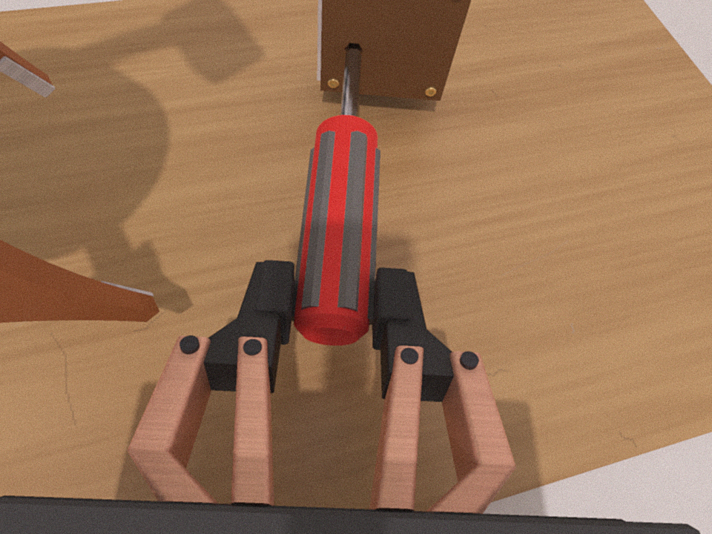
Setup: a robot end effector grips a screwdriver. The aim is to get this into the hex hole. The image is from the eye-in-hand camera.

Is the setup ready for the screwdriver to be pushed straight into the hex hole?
Yes. It's lined up and straight, so push it straight in.
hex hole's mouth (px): [353, 50]
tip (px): [353, 54]
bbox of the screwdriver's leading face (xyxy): [346, 47, 361, 59]
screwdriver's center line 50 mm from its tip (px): [345, 154]
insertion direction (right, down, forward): [0.03, -0.89, 0.46]
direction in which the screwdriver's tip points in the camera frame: [0.06, -0.89, 0.45]
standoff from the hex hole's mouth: 2.2 mm
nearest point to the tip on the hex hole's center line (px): [353, 54]
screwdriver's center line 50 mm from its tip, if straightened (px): [348, 153]
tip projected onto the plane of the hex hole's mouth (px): [353, 50]
